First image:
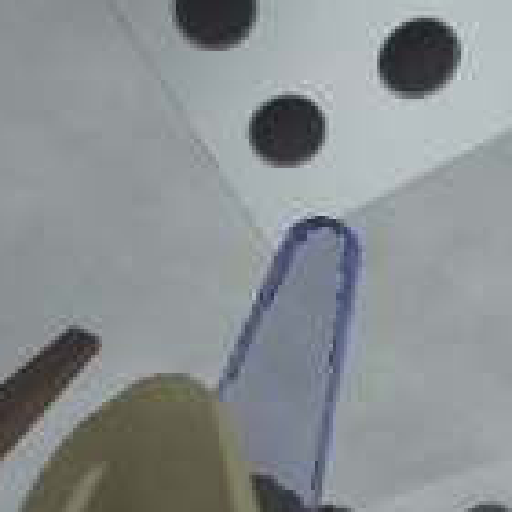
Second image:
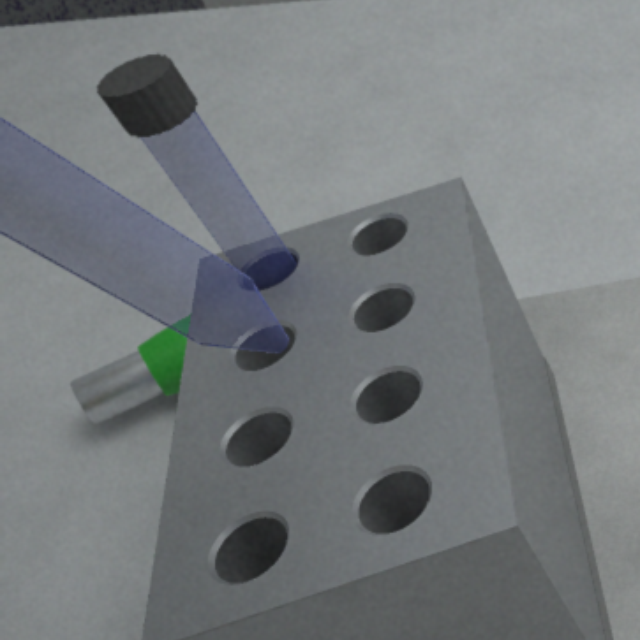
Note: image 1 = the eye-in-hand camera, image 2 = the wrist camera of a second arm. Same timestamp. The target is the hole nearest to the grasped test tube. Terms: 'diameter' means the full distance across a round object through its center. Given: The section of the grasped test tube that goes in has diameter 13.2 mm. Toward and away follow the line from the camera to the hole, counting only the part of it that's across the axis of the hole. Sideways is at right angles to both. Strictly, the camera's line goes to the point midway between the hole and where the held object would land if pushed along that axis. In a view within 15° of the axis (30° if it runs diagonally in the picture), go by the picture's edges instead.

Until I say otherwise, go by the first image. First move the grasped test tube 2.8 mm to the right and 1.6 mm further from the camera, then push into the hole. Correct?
No. That move goes the wrong way. Tilt the grasped test tube's back end 8 degrees to the right and 19 degrees further from the camera, pivoting on its tip. Move the grasped test tube 2.8 mm to the left and 1.6 mm further from the camera. Then guide it straight in.
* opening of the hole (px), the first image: (287, 132)
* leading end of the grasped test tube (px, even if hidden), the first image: (325, 236)
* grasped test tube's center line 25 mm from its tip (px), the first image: (311, 282)
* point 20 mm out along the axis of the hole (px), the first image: (297, 179)
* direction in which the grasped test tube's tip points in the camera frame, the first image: [0.18, -0.43, 0.89]
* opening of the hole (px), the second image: (392, 499)
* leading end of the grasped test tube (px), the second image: (281, 344)
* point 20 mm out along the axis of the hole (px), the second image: (348, 440)
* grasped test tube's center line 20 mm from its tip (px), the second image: (179, 283)
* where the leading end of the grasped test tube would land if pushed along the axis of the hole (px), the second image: (387, 488)
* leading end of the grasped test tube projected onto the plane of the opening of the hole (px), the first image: (299, 121)

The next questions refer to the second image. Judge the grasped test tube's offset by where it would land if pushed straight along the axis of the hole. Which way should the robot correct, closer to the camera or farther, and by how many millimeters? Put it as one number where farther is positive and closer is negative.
-3.2 mm

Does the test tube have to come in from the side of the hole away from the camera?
Yes
